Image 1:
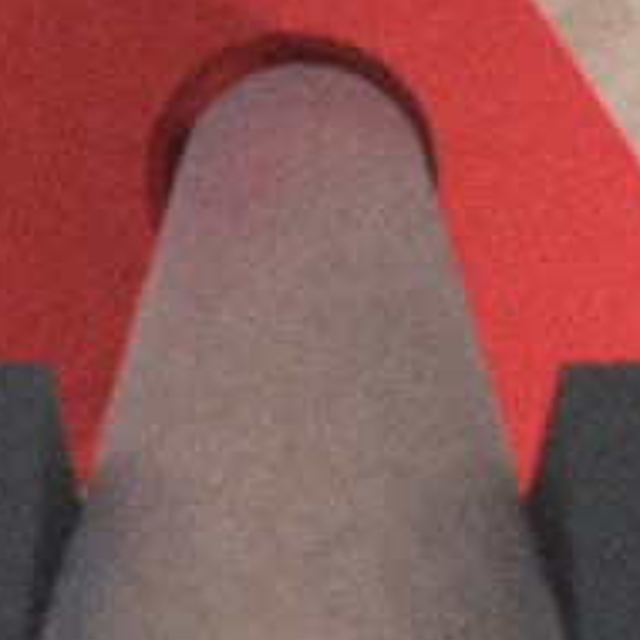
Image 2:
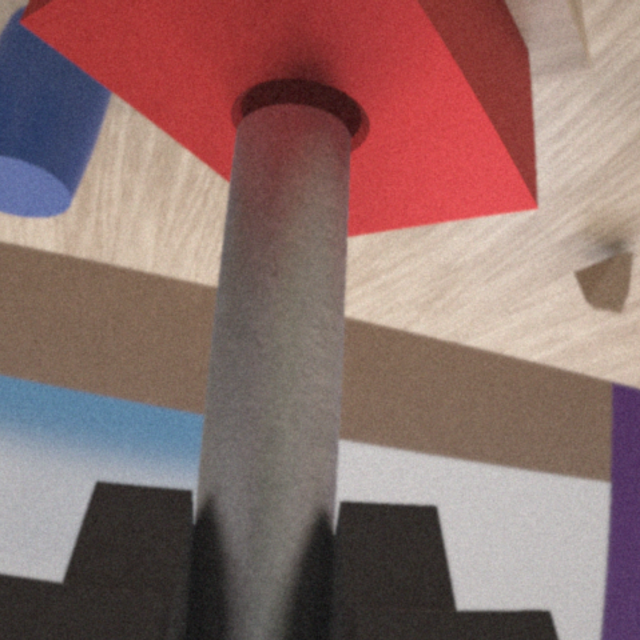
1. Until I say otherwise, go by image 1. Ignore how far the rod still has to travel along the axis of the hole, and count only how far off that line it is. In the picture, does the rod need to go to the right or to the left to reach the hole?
It needs to go to the left.
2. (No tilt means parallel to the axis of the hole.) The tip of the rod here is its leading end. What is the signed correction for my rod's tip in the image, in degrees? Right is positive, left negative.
-3°
